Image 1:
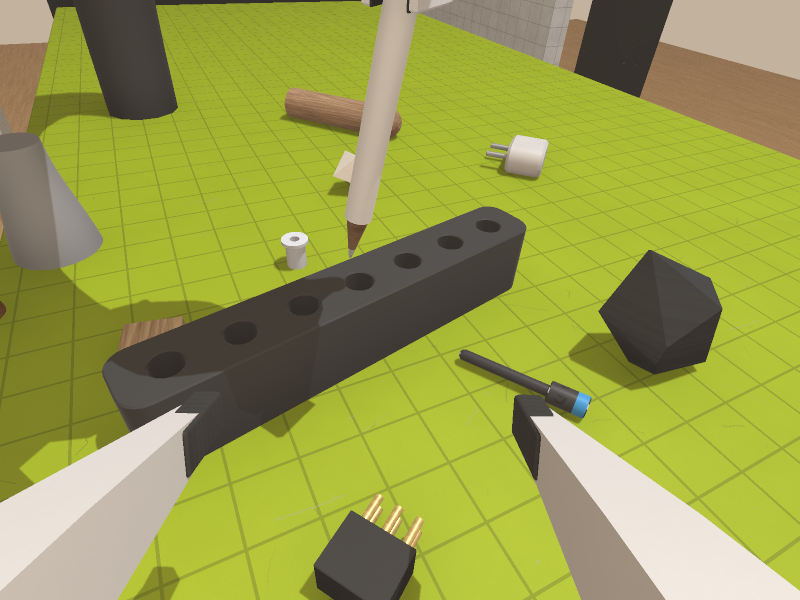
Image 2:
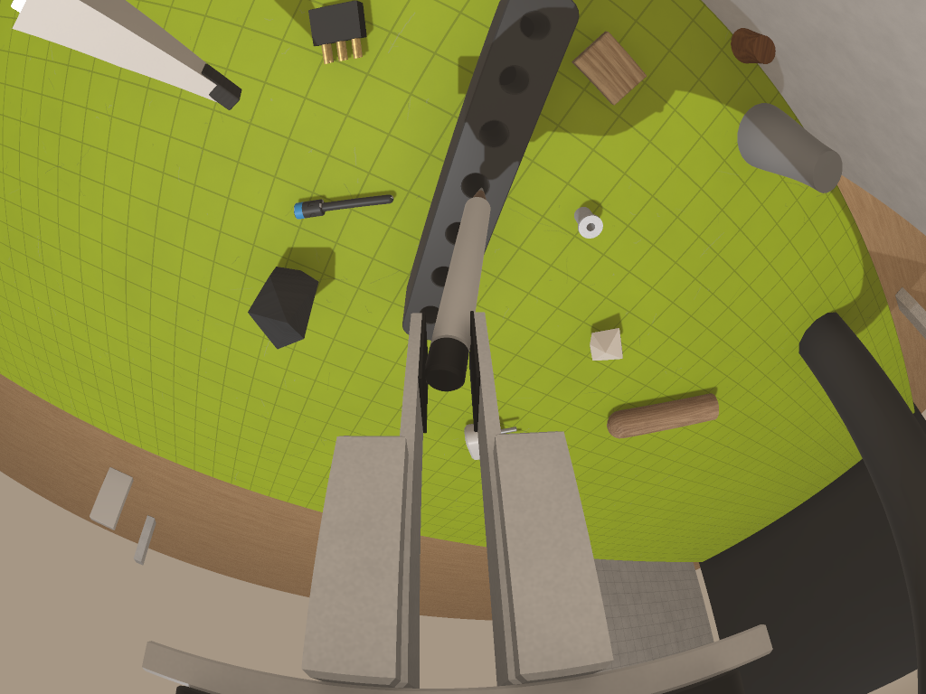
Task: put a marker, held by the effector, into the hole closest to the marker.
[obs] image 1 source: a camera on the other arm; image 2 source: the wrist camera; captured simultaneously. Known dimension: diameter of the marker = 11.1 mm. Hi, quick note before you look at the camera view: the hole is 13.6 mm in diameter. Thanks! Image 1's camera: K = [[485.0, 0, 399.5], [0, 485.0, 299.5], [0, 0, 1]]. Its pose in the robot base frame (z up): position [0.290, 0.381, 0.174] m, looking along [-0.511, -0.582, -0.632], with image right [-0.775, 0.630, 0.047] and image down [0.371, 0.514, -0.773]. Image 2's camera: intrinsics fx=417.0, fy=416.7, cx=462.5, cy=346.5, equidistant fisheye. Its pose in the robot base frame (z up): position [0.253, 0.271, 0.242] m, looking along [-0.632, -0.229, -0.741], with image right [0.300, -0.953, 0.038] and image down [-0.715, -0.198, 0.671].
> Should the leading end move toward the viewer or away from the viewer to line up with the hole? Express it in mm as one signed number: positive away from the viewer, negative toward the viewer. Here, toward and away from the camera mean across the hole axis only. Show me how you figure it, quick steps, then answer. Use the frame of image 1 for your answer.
Image 1: leading end at (350, 257), hole at (359, 280)
Image 2: leading end at (481, 188), hole at (475, 186)
Let g be the gap along the axis, d the offset away from image 1's camera, and s the offset to the right in image 1
s ≈ -3.9 mm
In image 1 it looks 10.2 mm out along the axis: 0.8 g + 0.6 d + 0.01 s = 10.2
In image 2 it looks 1.8 mm out along the axis: 0.35 g + 0.83 d + 0.43 s = 1.8
Solving: g = 14.1 mm, d = -1.8 mm
Answer: 1.8

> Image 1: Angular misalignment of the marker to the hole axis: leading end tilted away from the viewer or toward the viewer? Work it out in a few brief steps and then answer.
If it were straight, the marker would be seen about 56° from end-on
It's seen about 54° from end-on
Its rear end leans 56 - 54 = 2° toward the viewer, so its leading end points away from the viewer
Answer: away

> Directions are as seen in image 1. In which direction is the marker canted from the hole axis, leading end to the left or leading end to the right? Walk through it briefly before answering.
Leading end at (350, 257)
50 mm back along its center line: (371, 149)
If it were straight, that would be at (347, 144)
The difference has a component of 24.0 px to the right
At about 2.72 px/mm, that's 24.0 / 2.72 = 8.8 mm
Its rear end leans asin(8.8 / 50) = 10° that way, so its leading end points to the left
Answer: left
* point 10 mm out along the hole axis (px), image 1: (359, 262)
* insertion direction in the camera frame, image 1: [-0.05, 0.77, 0.63]
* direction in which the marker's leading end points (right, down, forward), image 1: [-0.22, 0.74, 0.63]
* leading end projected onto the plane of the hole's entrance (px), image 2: (479, 179)
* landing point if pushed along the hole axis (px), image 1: (350, 283)

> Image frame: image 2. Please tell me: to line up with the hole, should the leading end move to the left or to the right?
left
